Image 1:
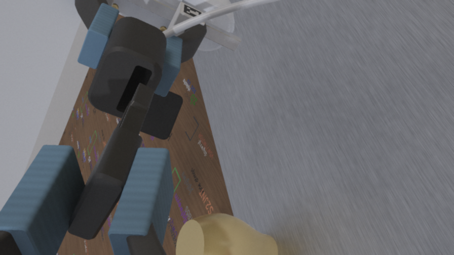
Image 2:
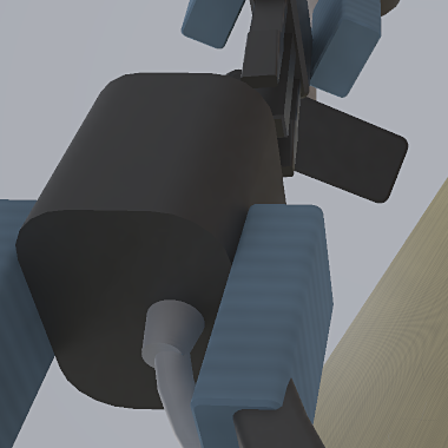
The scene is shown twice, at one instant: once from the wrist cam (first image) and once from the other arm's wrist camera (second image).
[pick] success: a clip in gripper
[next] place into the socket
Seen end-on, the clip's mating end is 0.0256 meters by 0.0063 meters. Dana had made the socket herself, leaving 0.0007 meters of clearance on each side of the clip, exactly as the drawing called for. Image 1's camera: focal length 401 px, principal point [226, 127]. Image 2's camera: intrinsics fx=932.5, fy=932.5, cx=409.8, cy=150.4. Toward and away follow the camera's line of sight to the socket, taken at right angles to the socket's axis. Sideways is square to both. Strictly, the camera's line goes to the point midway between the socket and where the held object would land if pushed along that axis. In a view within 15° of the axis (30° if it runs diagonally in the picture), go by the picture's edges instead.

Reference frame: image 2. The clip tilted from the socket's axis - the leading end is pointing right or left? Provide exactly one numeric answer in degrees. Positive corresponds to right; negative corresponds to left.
+6
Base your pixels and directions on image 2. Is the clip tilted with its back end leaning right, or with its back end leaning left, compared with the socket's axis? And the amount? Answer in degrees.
left, 6°
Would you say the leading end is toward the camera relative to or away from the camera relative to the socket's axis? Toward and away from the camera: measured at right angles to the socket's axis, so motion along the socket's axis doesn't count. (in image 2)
away
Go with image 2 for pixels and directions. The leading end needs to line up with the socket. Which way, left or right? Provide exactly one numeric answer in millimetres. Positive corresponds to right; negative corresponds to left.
-4
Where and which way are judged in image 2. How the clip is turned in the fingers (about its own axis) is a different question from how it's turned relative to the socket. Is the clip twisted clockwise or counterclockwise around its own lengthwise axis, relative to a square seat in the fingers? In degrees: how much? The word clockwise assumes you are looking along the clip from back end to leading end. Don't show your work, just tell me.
clockwise, 31°
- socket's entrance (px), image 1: [133, 91]
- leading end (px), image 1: [135, 108]
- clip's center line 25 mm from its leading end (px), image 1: [118, 150]
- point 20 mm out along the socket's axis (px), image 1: [127, 118]
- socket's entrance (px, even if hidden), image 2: [228, 168]
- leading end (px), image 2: [268, 128]
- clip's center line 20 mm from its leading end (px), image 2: [276, 68]
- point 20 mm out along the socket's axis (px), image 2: [253, 96]
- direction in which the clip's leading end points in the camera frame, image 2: [0.04, 0.61, -0.79]
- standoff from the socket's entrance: 25 mm
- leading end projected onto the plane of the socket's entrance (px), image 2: [240, 219]
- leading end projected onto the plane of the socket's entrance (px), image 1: [143, 74]
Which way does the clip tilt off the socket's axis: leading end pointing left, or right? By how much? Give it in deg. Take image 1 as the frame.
right, 6°
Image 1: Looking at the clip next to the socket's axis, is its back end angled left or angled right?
left
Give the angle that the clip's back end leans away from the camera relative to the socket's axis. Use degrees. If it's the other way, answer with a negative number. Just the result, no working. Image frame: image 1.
0
